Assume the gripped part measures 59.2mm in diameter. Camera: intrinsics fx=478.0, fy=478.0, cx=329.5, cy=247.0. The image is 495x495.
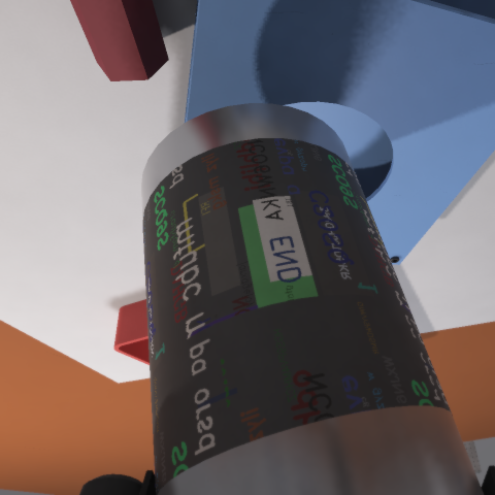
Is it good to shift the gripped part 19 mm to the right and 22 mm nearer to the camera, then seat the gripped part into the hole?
Not yet. That move goes the wrong way. Swing the gripped part's tail end 8.4 deg to the left and 2.2 deg further from the camera, pivoting on its leading end. Move the gripped part 19 mm to the right and 22 mm further from the camera. Then guide it straight in.
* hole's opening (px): [308, 170]
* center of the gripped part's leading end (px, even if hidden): [249, 183]
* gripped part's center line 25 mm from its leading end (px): [265, 252]
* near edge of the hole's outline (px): [307, 101]
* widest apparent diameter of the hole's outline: 174 px
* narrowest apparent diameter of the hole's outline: 119 px
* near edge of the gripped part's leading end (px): [237, 106]
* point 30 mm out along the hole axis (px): [315, 239]

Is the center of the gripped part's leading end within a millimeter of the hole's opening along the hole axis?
no
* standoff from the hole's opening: 24 mm
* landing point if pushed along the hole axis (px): [248, 126]
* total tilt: 8.7 deg
